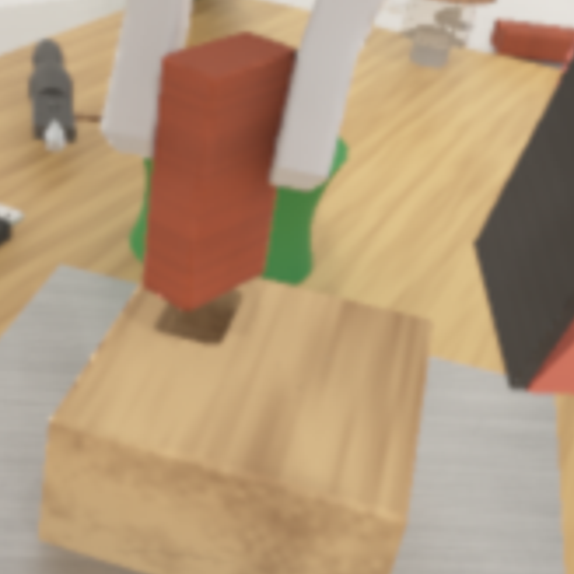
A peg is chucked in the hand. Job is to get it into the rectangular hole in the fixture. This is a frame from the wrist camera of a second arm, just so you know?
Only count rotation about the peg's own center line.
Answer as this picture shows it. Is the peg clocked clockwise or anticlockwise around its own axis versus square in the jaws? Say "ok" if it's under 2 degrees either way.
Clockwise
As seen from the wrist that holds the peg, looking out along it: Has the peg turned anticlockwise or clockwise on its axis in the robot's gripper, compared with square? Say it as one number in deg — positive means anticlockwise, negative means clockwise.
-32
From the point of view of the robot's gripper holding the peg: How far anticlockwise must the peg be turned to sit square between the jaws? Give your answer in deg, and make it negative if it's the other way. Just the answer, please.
32
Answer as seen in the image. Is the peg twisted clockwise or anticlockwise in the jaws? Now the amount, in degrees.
Clockwise, 32 degrees
